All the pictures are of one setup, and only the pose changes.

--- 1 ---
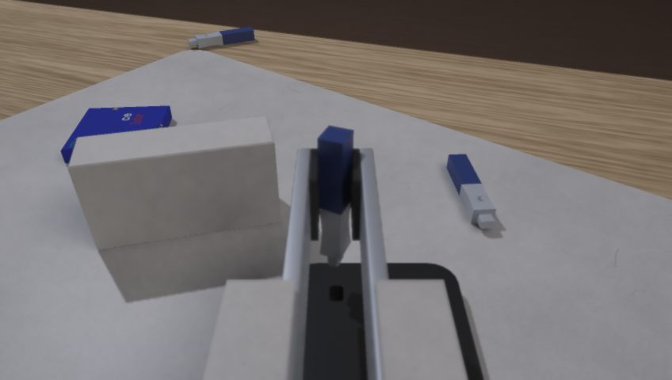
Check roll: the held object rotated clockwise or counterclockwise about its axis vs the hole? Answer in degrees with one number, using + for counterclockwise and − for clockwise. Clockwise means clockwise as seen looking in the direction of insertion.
-22
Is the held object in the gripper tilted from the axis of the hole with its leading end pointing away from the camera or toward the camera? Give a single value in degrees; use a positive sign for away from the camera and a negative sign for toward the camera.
-1
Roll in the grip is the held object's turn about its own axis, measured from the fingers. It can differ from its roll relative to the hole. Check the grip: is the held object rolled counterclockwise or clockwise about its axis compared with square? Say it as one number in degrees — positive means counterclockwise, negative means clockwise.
-22
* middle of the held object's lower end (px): [335, 260]
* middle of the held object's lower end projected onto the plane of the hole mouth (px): [335, 283]

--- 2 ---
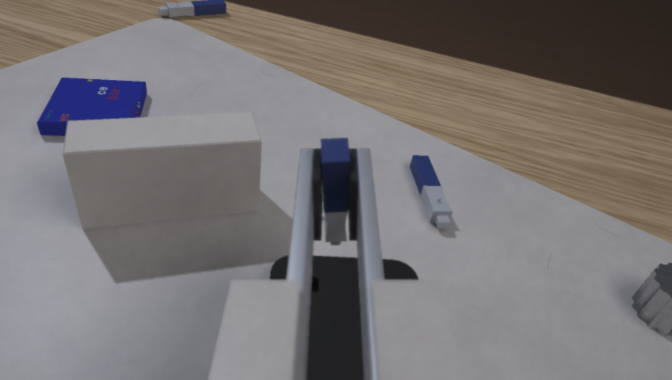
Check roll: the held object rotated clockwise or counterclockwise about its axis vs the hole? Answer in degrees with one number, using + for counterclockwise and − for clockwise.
1
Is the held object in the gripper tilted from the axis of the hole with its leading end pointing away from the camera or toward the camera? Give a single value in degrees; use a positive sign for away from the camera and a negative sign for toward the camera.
15
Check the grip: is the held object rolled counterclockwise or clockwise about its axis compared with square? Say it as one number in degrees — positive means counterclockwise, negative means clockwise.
3
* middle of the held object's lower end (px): [335, 237]
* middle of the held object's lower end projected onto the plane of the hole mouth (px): [326, 284]

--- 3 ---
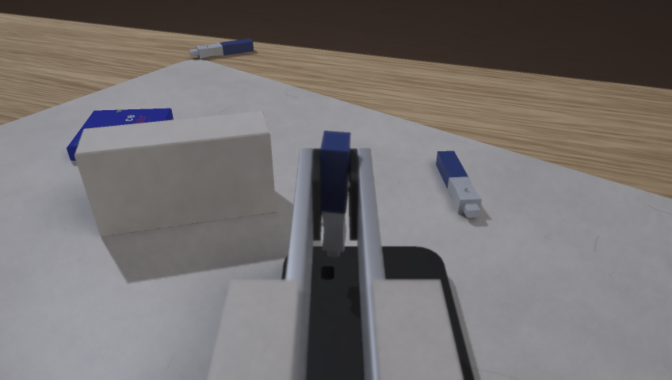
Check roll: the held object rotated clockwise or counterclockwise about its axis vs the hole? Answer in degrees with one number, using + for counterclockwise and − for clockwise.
-6
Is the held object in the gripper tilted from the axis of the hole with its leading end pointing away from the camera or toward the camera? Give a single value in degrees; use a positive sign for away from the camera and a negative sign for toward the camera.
10
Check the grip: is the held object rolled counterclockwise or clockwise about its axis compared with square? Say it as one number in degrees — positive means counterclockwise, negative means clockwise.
-6
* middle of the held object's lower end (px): [334, 250]
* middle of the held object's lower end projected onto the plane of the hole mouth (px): [334, 275]

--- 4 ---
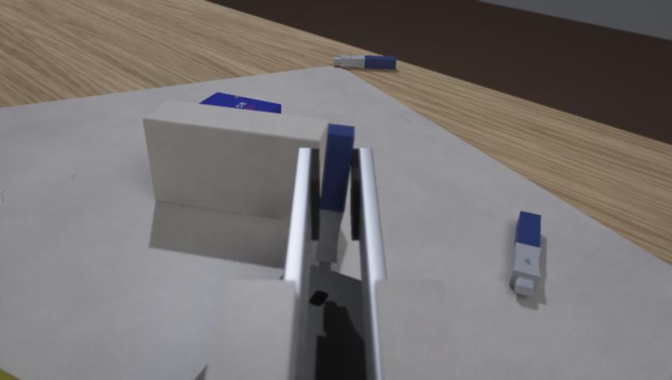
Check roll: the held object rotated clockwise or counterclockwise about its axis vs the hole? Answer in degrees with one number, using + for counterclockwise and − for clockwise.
22
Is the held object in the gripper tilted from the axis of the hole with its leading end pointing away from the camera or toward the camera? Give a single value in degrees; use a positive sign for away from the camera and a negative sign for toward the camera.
-4
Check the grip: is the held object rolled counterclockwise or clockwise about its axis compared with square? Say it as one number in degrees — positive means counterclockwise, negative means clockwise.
-2
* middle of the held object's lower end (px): [324, 267]
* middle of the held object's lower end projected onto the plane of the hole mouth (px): [323, 289]

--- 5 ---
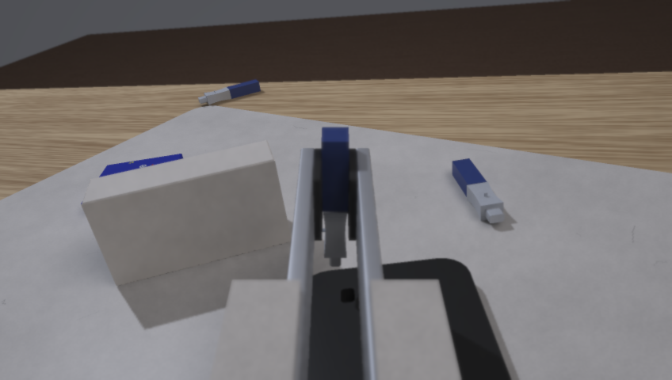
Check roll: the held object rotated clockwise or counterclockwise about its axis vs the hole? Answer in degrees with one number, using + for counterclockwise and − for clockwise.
-1
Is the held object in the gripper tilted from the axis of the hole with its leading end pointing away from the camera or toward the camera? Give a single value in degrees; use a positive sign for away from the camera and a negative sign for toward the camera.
6
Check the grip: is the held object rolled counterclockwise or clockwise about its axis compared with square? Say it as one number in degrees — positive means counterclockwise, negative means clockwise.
0
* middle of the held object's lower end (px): [335, 260]
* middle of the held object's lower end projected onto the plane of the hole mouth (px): [339, 288]

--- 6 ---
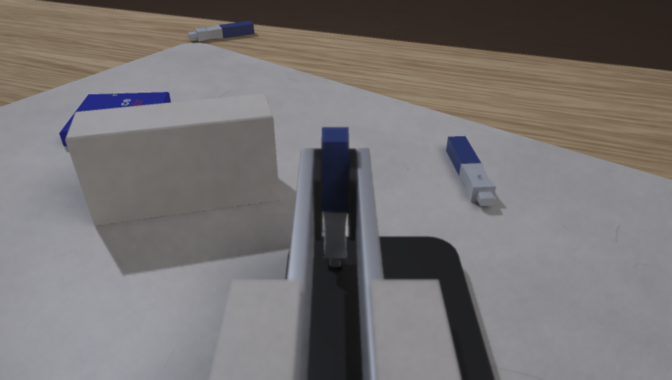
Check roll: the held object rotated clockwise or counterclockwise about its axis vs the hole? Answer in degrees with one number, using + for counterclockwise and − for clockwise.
0
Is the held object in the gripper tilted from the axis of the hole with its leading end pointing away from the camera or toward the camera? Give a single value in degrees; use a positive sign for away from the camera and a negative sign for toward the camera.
0
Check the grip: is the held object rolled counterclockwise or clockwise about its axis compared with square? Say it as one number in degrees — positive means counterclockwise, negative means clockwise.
0
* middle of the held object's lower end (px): [335, 260]
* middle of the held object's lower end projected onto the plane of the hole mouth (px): [335, 264]

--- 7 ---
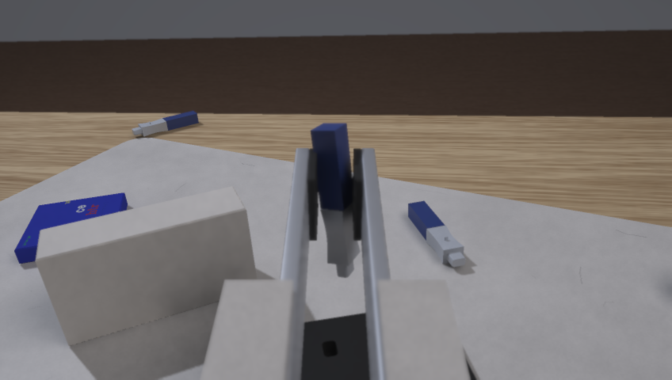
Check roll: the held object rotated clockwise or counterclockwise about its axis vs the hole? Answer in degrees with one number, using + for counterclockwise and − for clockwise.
-34
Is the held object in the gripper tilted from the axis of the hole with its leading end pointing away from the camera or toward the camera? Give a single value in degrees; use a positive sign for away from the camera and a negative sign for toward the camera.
-8
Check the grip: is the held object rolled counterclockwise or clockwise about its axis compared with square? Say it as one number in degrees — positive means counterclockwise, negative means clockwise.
-25
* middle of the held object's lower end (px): [345, 272]
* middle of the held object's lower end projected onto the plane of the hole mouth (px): [349, 337]

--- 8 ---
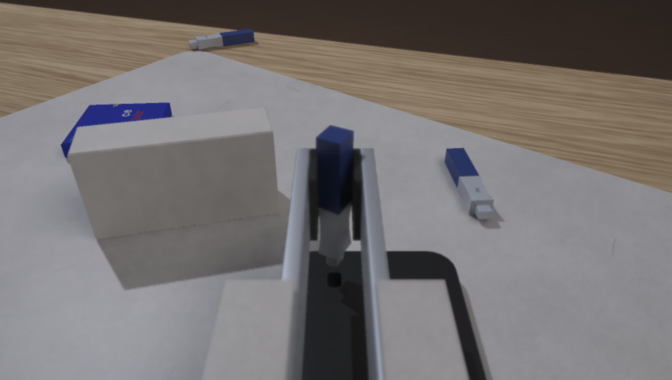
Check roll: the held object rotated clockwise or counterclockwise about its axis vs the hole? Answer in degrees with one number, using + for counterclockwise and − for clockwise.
-28
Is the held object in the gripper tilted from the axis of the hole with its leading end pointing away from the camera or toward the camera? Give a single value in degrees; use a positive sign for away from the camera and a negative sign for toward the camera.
0
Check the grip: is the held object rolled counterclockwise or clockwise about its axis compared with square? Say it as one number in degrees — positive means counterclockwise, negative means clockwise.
-28
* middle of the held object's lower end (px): [335, 260]
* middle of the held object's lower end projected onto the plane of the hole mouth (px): [335, 276]
